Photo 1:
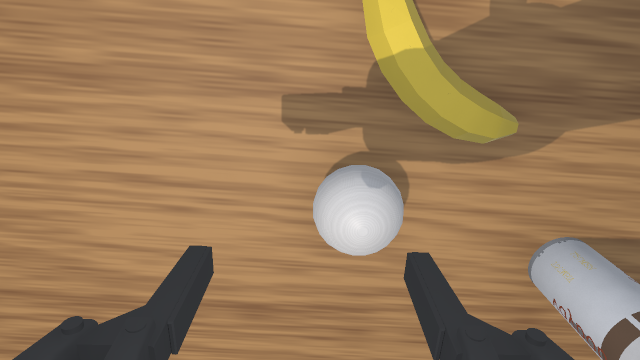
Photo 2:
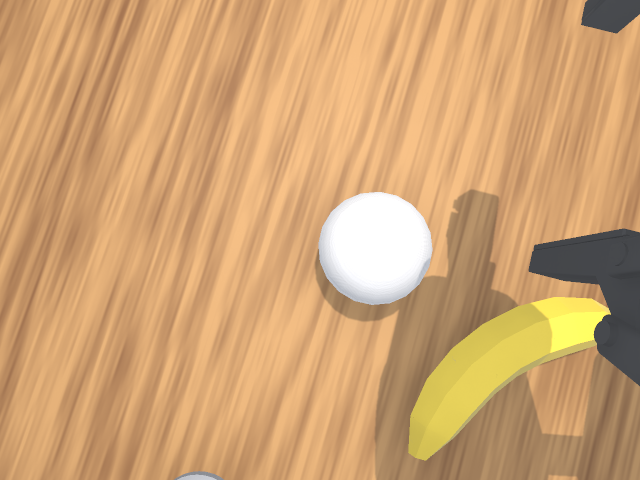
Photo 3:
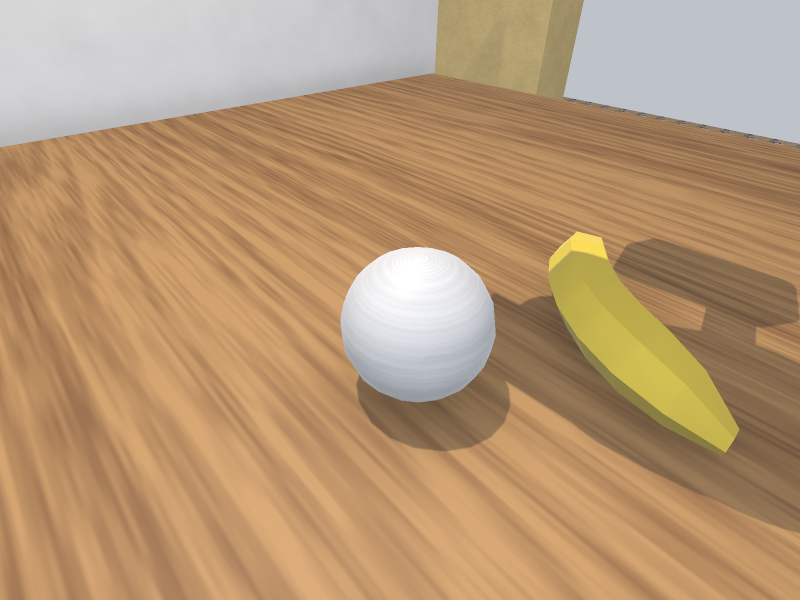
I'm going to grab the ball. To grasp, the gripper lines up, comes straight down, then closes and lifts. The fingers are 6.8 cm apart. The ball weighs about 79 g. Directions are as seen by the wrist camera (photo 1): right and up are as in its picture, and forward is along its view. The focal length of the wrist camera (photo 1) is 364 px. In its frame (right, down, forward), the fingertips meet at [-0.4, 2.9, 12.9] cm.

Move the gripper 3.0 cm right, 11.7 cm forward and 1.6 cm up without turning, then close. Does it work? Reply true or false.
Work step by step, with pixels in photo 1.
Open fingertips: [308, 197] and [408, 200]
Their height above the table: 3.8 cm
Way in: clear.
The fingers overlap it by 2.4 cm from their tips.
Width at the pads: 5.9 cm
Once gripped, the pads press on it about 20° from head-on.
Weight: about 79 g
Center of mass: [357, 209], 1.1 cm horizontally from the middle of where it's gripped
The pads can hold that.
Answer: true

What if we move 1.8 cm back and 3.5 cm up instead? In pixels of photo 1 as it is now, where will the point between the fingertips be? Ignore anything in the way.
[307, 161]

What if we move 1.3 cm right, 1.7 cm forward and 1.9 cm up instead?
[343, 204]
